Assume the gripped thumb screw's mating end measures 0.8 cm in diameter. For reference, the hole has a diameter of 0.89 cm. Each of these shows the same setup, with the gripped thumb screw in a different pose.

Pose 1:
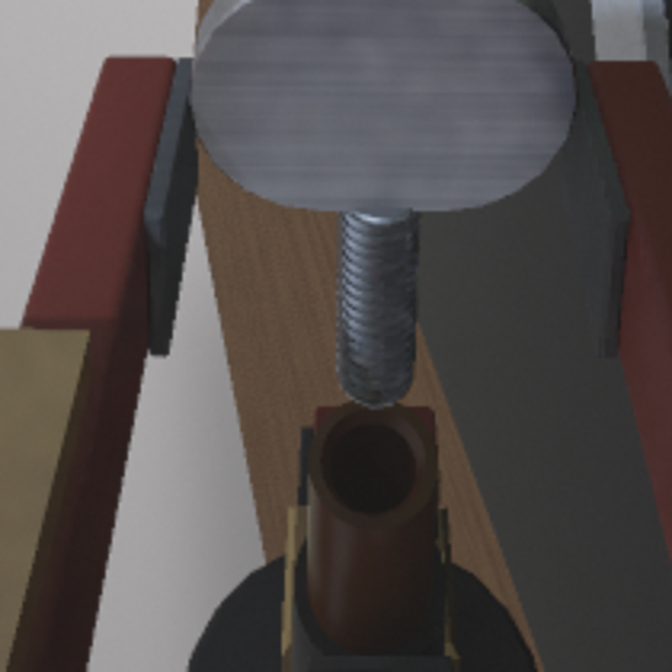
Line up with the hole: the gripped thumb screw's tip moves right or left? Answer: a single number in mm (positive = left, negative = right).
0
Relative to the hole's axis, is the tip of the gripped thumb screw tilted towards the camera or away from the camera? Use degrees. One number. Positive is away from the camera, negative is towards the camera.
0
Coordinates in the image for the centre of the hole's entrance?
(373, 459)

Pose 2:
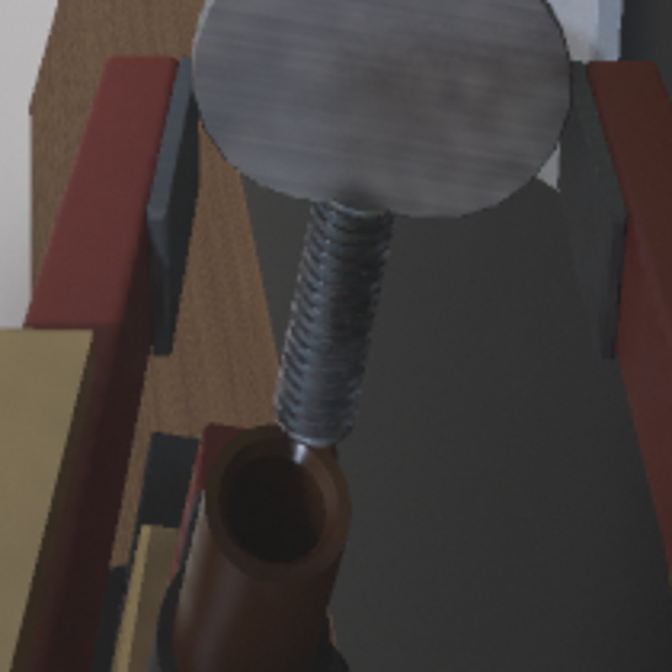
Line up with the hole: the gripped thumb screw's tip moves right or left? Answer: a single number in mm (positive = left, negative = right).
1
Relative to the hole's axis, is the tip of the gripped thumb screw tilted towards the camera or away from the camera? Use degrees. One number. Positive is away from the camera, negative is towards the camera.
-12
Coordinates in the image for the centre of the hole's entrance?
(278, 499)

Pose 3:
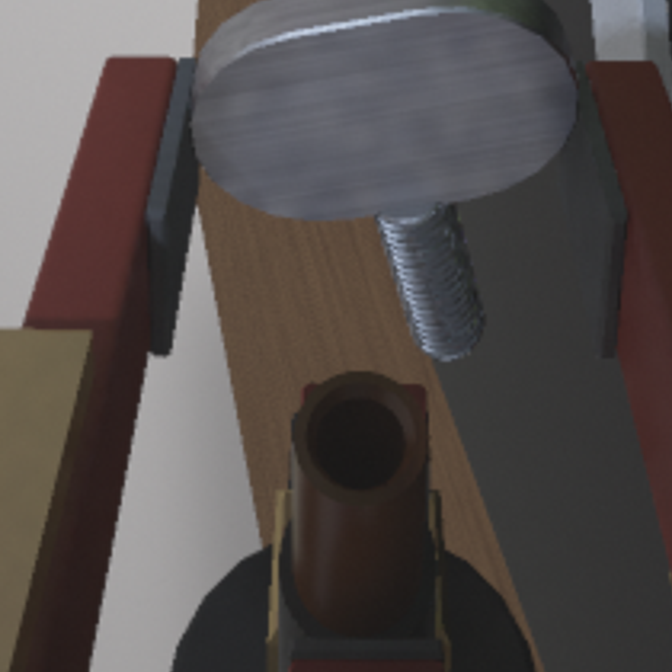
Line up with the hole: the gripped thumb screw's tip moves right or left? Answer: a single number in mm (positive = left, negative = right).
8
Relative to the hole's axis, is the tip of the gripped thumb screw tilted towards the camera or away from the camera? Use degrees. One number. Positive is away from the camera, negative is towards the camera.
12
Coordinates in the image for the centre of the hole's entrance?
(360, 434)

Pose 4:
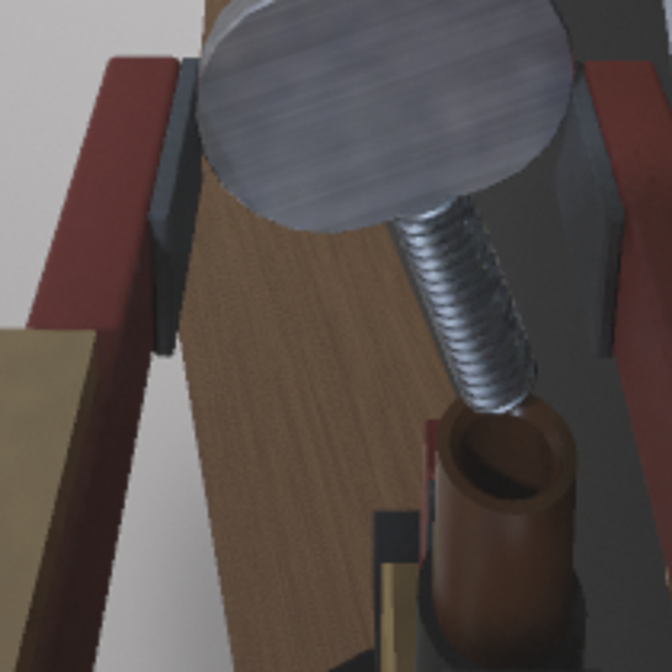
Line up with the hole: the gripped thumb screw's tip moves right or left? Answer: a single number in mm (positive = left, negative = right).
-1
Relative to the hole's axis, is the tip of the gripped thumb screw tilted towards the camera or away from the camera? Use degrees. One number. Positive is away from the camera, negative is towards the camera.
4
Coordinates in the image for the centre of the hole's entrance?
(506, 446)

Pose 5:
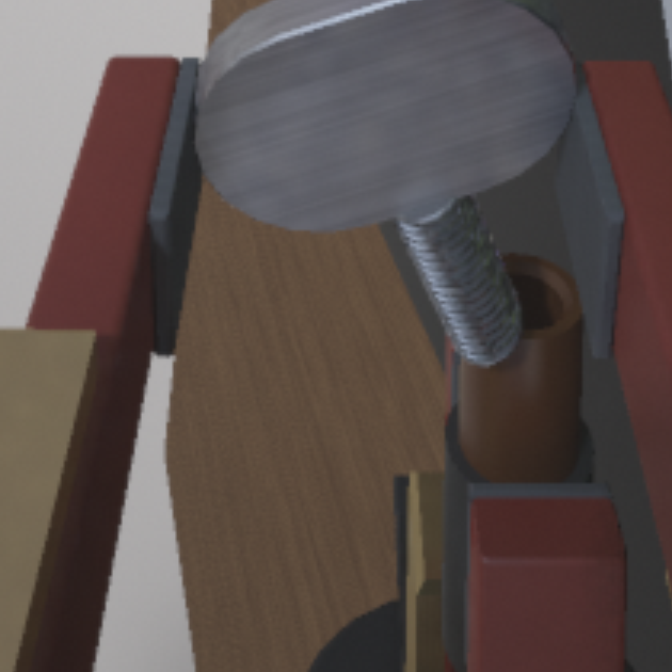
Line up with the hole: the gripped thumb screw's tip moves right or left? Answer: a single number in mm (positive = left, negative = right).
-3
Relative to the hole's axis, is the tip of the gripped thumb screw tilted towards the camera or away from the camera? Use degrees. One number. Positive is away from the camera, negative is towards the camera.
22
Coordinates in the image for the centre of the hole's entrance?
(522, 293)

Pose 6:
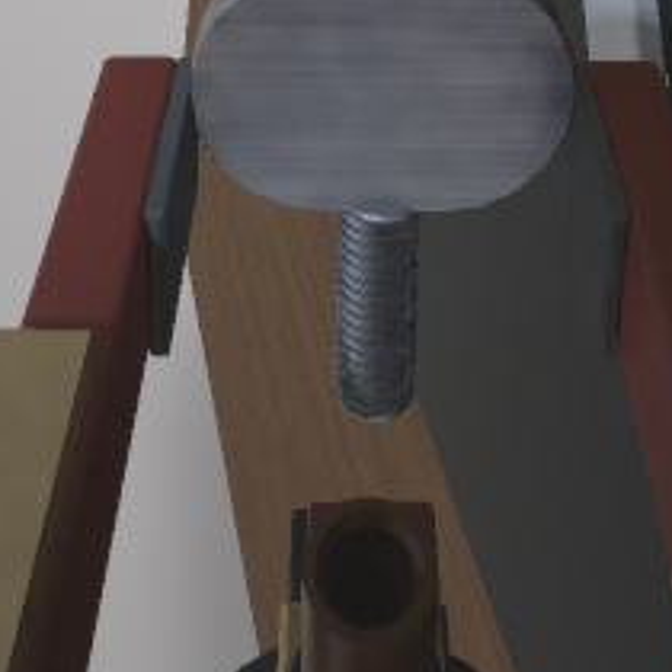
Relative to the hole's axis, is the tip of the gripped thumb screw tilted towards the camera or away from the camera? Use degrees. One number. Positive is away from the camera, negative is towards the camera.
-3
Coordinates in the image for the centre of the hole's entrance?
(370, 567)

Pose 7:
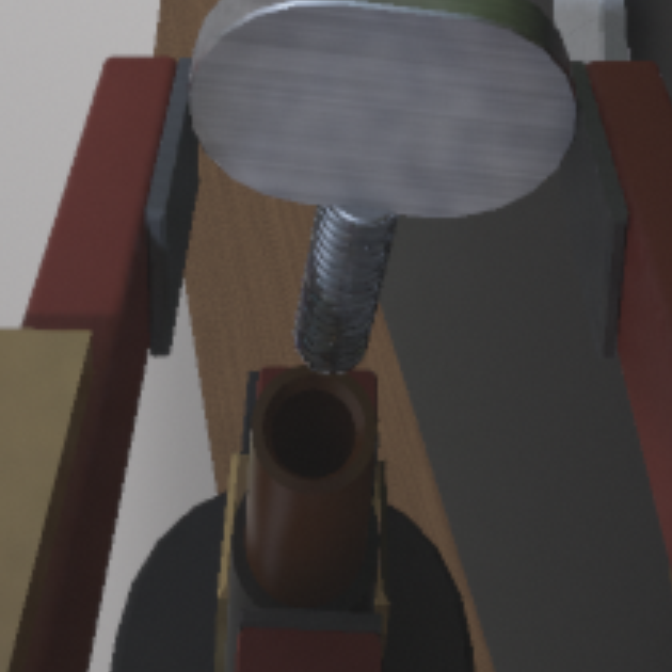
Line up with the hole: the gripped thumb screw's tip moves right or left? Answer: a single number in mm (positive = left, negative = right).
1
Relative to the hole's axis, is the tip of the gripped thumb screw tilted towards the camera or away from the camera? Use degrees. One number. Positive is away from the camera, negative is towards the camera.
5
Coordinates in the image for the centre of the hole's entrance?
(314, 425)
